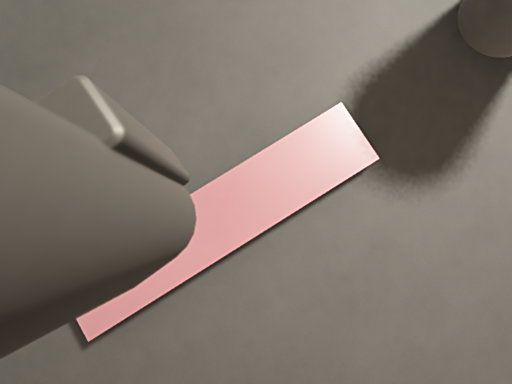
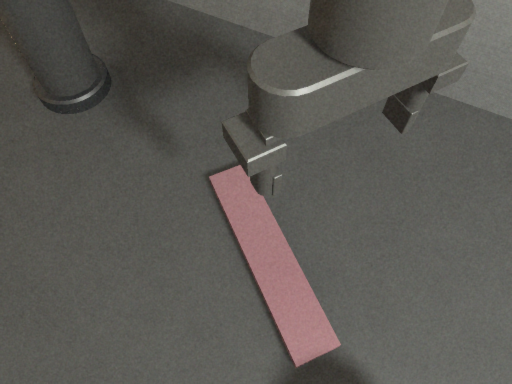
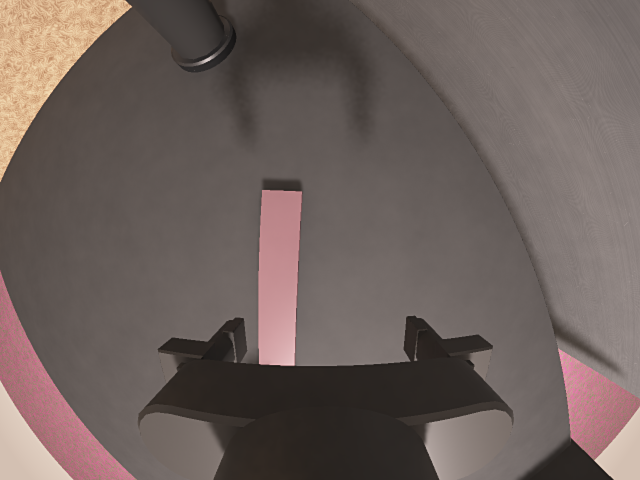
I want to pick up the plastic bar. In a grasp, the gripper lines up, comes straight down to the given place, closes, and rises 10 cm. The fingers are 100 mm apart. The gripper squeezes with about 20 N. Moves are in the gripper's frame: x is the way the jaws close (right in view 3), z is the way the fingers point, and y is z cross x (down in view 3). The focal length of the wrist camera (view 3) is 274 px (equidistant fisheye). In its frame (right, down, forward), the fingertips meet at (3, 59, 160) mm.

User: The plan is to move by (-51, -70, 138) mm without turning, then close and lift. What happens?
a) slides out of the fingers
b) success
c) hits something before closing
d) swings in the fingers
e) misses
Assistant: b

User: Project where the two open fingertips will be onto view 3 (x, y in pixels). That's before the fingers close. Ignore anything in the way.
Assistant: (233, 221) and (323, 220)

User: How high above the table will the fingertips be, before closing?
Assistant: 7 mm

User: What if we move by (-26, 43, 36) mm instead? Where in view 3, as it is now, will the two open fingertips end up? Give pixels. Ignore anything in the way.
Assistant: (231, 362) and (355, 365)

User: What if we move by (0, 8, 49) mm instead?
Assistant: (263, 319) and (387, 317)

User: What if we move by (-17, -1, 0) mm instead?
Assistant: (220, 331) and (378, 333)

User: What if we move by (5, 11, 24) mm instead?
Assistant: (262, 336) and (400, 334)
